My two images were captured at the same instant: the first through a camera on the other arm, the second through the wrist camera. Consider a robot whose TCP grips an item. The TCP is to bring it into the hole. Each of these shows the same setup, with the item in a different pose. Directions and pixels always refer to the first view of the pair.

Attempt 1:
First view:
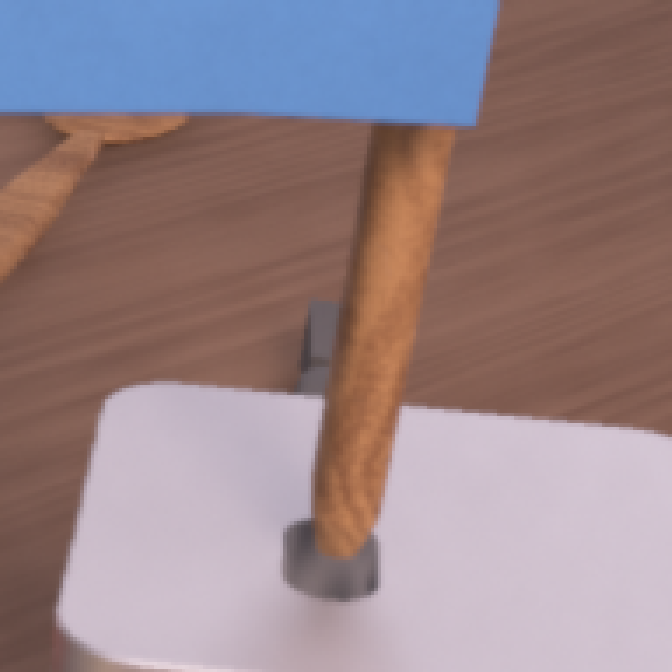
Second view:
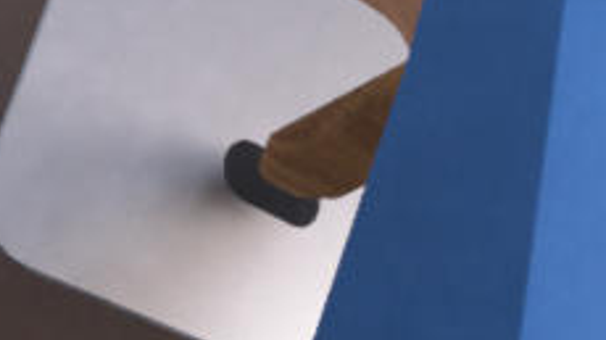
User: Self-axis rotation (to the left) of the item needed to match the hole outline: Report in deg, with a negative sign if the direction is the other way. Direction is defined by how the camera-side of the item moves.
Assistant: 0
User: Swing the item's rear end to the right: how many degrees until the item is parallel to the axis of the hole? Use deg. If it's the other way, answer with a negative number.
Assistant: 0
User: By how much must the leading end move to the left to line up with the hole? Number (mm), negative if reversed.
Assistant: 0.2
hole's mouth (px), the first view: [331, 558]
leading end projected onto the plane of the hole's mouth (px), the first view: [333, 558]

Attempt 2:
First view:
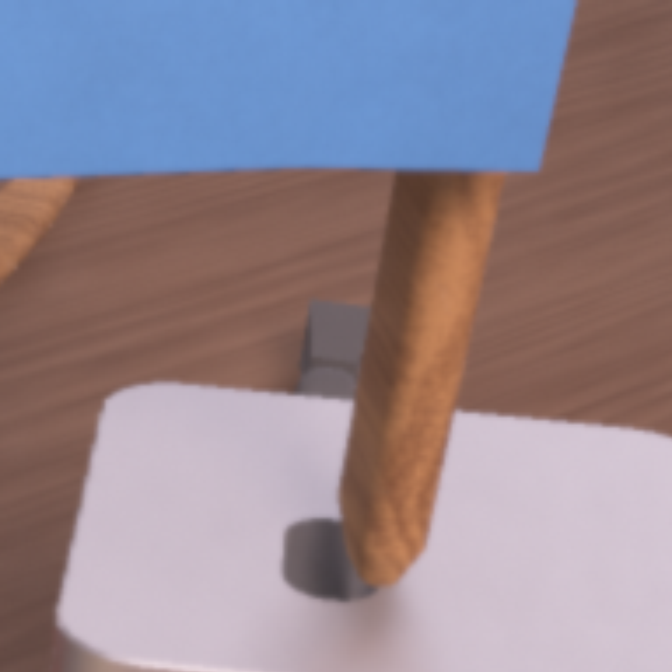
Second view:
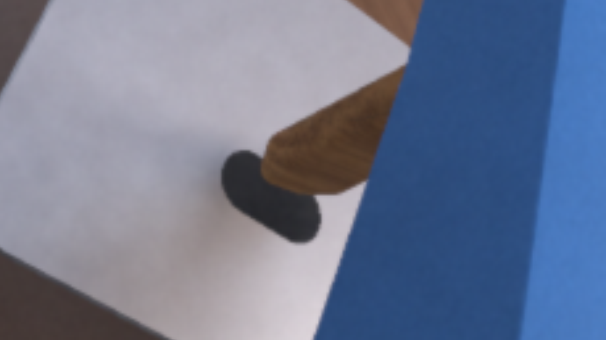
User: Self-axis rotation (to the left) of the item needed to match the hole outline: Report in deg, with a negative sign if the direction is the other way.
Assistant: 13
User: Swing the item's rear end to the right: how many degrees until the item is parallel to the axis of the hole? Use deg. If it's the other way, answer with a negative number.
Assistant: 0
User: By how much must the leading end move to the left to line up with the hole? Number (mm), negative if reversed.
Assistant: 3.4
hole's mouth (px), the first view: [331, 558]
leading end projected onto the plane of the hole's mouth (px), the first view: [371, 566]

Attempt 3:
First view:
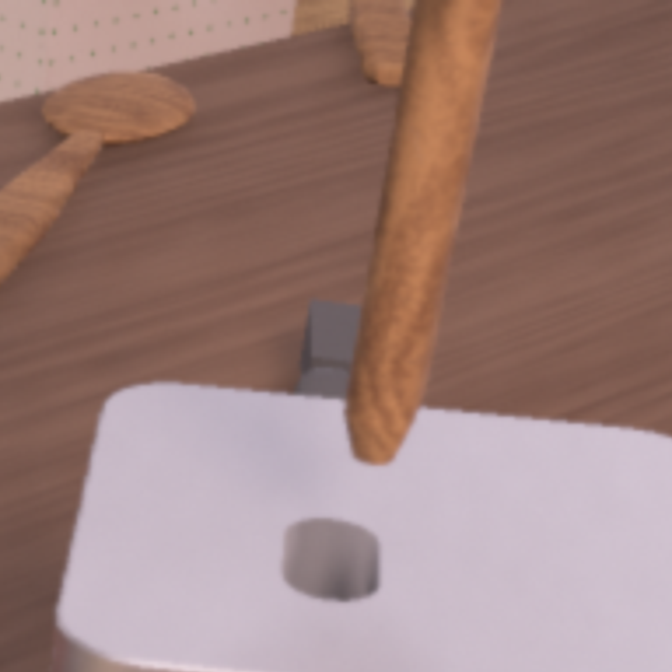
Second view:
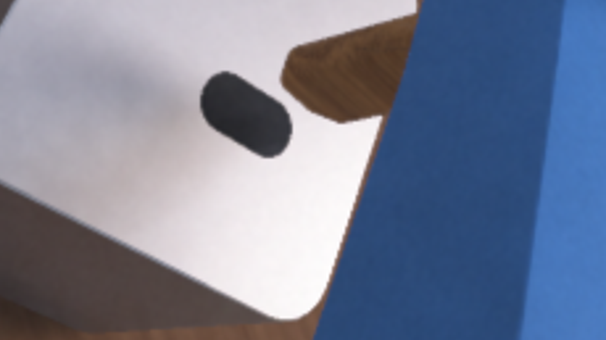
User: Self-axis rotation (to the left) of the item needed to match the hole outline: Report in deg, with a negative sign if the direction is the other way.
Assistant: -9
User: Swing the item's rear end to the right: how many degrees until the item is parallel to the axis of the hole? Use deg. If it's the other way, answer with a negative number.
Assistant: 0
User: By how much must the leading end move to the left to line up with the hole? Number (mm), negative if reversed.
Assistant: 2.0
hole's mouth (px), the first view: [331, 558]
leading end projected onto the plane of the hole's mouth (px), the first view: [355, 560]

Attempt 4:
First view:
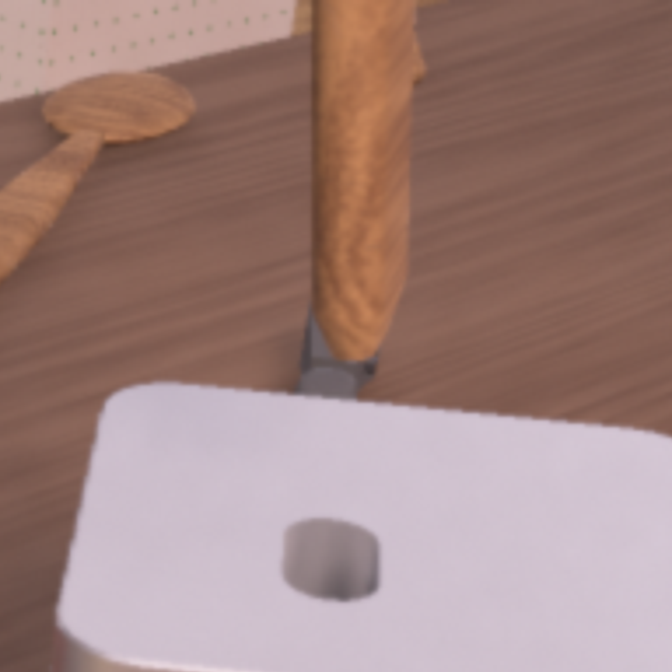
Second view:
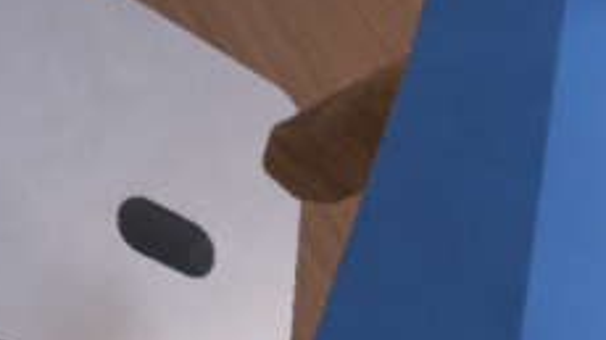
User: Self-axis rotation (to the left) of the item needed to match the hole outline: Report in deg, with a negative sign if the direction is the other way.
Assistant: -13
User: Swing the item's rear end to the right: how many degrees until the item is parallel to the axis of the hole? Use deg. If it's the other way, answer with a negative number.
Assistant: 9
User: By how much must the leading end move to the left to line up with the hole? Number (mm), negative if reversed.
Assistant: -0.8
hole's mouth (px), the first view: [331, 558]
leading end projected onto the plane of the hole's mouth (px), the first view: [319, 567]

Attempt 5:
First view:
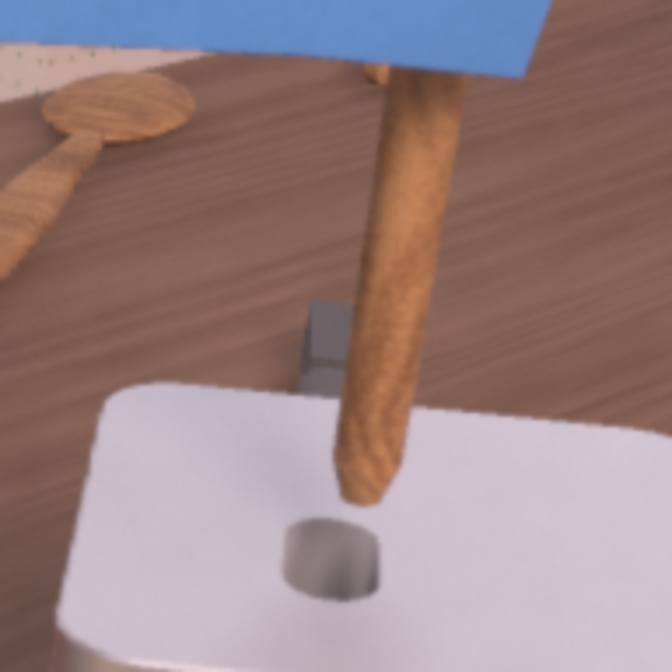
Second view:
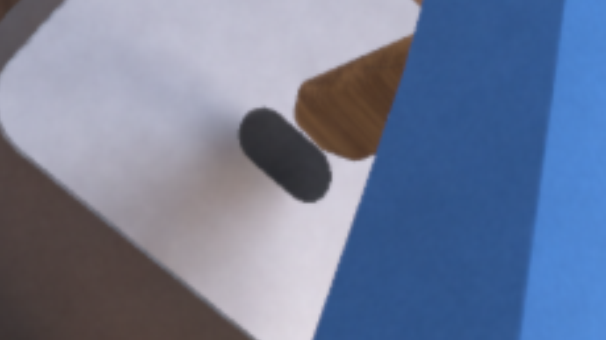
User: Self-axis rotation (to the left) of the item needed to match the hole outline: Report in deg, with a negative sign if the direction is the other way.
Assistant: -3
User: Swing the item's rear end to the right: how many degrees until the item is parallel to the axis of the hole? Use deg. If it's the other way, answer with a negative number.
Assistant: 1
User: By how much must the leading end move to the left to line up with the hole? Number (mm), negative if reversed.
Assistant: 1.4
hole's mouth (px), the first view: [331, 558]
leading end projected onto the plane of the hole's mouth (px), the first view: [349, 555]
